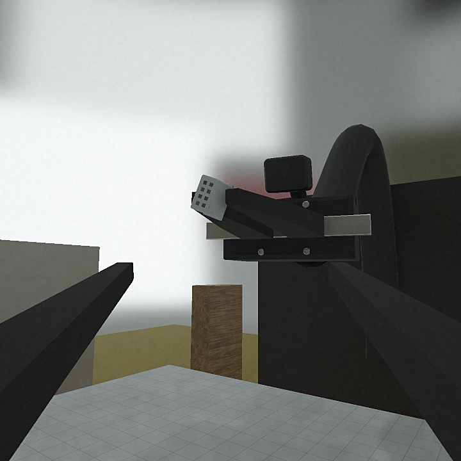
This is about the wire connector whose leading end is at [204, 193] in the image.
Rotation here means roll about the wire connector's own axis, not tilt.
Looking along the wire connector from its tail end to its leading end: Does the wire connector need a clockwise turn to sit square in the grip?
Yes

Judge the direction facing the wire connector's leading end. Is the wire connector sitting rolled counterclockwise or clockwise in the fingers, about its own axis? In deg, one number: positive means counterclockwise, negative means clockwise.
-21.7

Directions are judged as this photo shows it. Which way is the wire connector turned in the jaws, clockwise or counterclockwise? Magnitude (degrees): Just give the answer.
Clockwise, 21.7 degrees
